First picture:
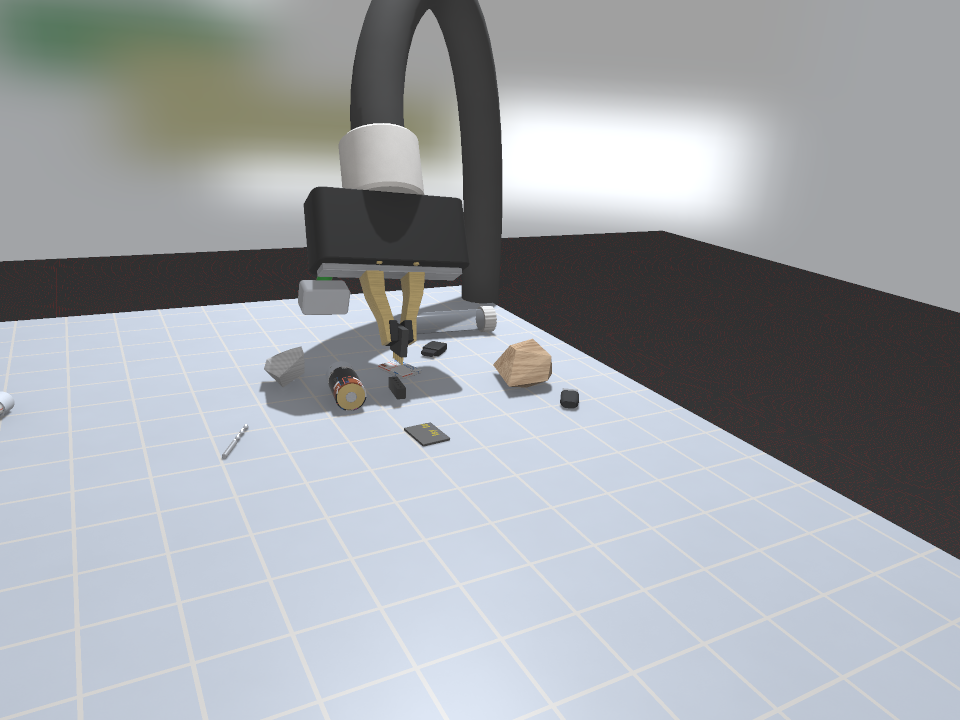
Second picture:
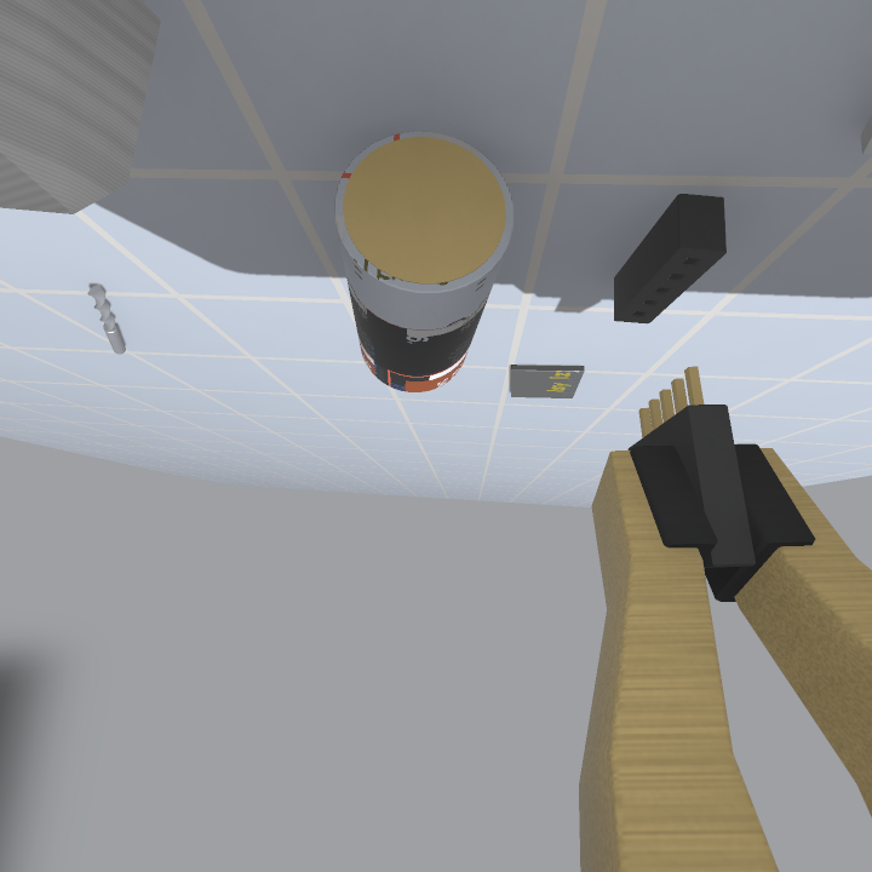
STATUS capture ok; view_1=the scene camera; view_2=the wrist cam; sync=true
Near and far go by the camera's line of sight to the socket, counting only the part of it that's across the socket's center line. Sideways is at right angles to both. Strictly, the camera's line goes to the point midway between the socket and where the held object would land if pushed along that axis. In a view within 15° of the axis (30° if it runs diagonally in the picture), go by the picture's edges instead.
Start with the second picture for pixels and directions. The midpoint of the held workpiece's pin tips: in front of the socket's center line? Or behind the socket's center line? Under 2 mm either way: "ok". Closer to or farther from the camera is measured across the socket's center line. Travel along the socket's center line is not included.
ok
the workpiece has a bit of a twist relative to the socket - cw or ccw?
ccw
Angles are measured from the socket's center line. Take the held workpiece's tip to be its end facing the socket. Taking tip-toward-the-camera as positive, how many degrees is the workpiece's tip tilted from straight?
-2 degrees
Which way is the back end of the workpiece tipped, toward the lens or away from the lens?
Toward the lens
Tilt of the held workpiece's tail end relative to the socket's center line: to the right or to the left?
right
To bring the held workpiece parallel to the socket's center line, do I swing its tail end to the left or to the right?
left
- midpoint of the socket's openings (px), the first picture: [397, 382]
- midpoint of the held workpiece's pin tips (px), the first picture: [397, 361]
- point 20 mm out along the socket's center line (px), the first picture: [397, 361]
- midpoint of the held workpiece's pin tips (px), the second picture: [664, 390]
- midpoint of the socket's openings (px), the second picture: [662, 291]
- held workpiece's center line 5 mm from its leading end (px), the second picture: [668, 416]
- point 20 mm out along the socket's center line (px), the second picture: [664, 391]
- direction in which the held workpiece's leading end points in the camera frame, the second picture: [-0.02, -0.96, 0.27]
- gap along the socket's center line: 19.9 mm
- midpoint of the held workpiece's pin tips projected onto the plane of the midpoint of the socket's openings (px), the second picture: [662, 291]
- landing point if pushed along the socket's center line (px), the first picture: [397, 382]
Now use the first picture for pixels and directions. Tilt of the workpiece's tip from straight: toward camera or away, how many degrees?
Toward, 6°
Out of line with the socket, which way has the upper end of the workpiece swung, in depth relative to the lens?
Away from the lens
